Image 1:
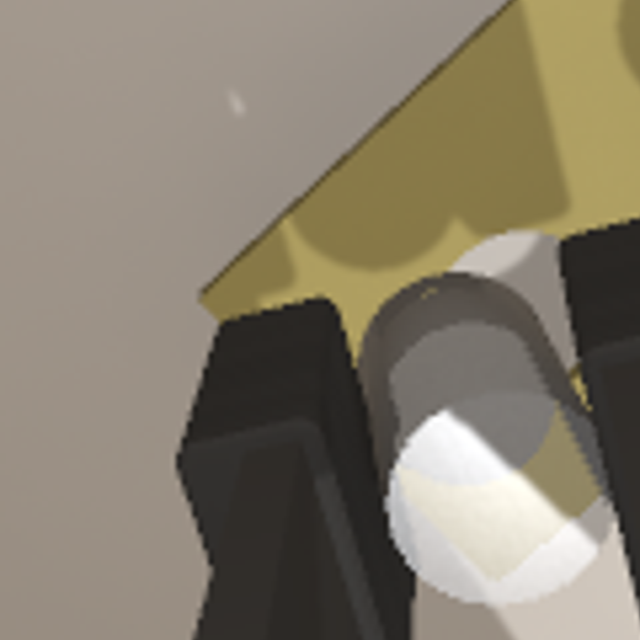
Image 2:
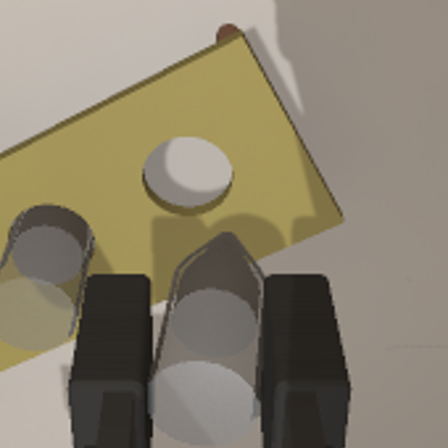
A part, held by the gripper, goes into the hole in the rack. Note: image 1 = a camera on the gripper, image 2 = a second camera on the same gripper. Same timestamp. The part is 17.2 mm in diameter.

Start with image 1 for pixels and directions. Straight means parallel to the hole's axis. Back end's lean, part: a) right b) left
a
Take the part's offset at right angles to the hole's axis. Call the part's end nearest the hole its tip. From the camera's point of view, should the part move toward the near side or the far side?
Toward the far side.
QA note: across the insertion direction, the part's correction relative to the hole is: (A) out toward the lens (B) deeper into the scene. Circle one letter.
B
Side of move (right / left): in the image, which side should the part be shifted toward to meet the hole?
Right
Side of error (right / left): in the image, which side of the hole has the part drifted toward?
Left
